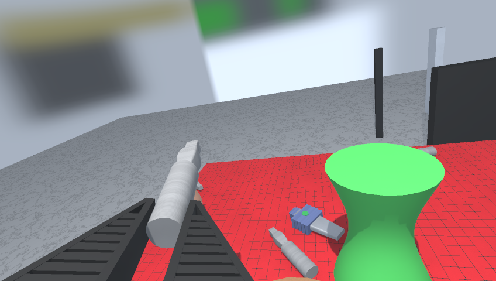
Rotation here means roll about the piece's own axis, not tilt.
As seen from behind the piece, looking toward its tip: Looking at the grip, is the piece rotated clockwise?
No
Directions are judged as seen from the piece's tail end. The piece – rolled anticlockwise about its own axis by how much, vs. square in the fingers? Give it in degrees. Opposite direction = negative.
+16.3
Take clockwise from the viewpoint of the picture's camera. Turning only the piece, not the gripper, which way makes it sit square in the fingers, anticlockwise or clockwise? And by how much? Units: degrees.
16.3° clockwise
